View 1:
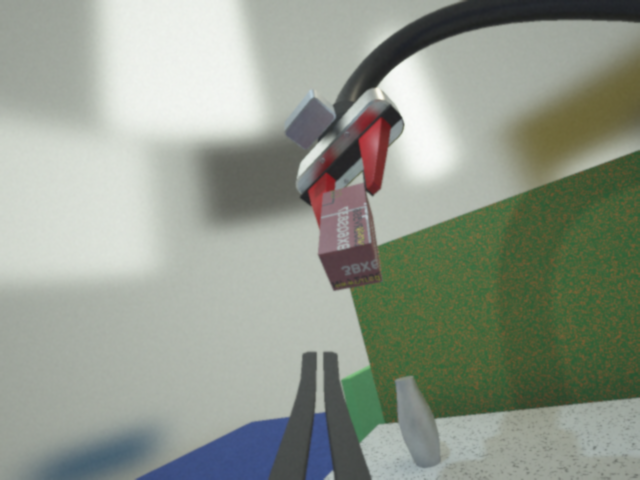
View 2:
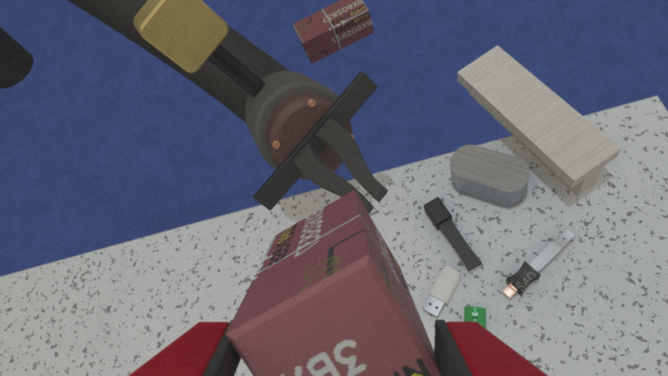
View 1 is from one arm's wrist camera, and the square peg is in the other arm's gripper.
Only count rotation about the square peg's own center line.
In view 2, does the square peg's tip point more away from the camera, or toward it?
Away

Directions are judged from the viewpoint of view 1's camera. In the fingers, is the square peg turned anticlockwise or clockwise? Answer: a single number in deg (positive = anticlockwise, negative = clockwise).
-30.2

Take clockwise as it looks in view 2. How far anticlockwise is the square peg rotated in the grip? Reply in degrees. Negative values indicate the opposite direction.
30.2
